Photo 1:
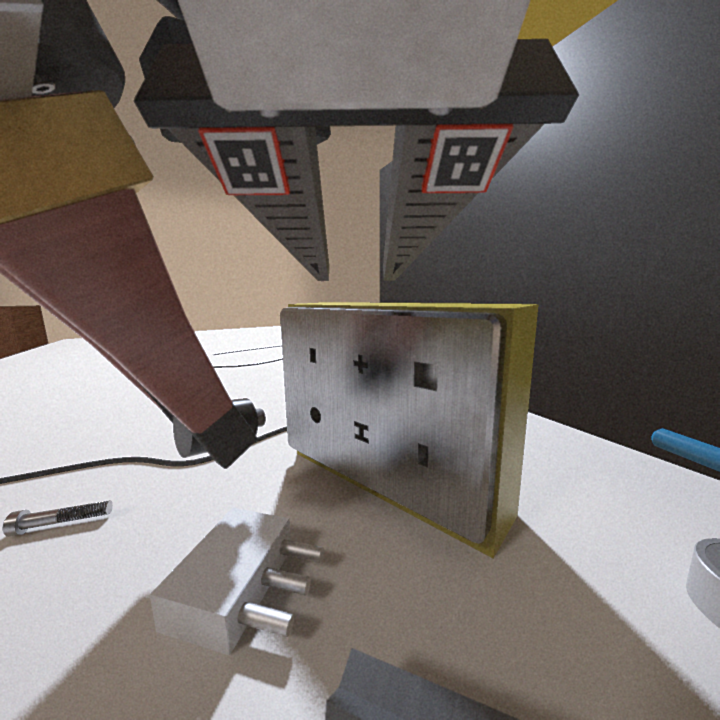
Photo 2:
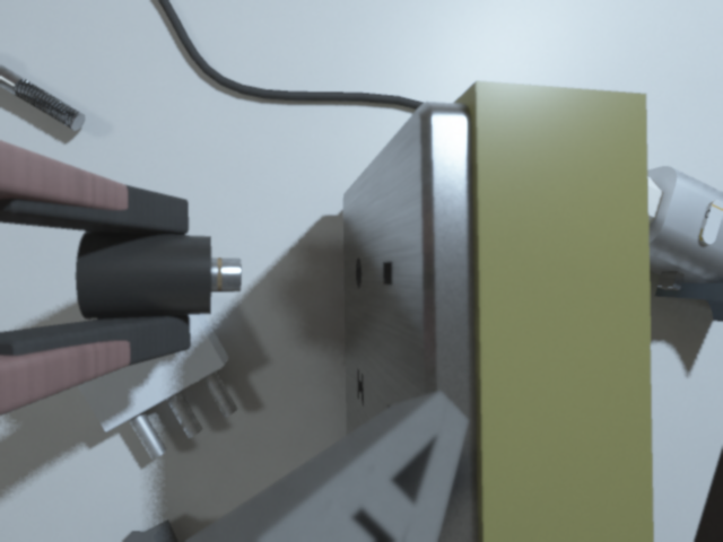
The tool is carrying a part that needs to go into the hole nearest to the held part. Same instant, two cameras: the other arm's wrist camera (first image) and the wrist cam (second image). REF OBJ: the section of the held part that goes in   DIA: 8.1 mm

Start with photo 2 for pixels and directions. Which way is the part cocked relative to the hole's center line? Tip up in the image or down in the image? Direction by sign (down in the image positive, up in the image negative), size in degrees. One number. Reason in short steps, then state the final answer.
Tip at [240, 275]
30 mm back along its center line: [94, 275]
If it were straight, that would be at [101, 277]
The difference has a component of 2.0 px up in the image
At about 4.59 px/mm, that's 2.0 / 4.59 = 0.4 mm
Its rear end leans asin(0.4 / 30) = 1° that way, so its tip points down in the image
=> 1
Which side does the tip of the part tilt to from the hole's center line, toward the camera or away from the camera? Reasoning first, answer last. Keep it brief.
If it were straight, the part would be seen about 94° from end-on
It's seen about 86° from end-on
Its rear end leans 94 - 86 = 8° toward the camera, so its tip points away from the camera
=> away
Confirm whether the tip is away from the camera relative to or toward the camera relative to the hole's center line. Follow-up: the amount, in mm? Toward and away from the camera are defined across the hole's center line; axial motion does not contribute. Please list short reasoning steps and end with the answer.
Photo 2: tip at [240, 275], hole at [358, 273]
Photo 1: tip at [261, 417], hole at [315, 415]
Let g be the gap along the axis, d the offset away from photo 2's camera, and s the offset downward in photo 2
s ≈ 0.0 mm
In photo 2 it looks 27.9 mm out along the axis: 0.98 g + 0.19 d = 27.9
In photo 1 it looks -7.4 mm across the axis (down is positive): 0.89 d + 0.46 s = -7.4
Solving: g = 30.1 mm, d = -8.3 mm
=> 8.3 mm toward
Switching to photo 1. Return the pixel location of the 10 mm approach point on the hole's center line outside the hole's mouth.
[299, 421]
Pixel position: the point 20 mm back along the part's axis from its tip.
[213, 425]
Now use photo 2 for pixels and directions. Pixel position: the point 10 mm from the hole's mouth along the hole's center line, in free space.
[321, 273]
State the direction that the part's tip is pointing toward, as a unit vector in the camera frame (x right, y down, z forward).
[0.94, 0.00, 0.34]
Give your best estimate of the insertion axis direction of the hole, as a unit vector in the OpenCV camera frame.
[0.98, -0.01, 0.20]
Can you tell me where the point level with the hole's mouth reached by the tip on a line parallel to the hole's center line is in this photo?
[364, 273]
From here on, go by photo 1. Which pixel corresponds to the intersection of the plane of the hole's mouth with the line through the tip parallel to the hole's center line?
[314, 399]
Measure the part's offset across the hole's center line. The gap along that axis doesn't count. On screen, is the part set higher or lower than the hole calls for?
higher
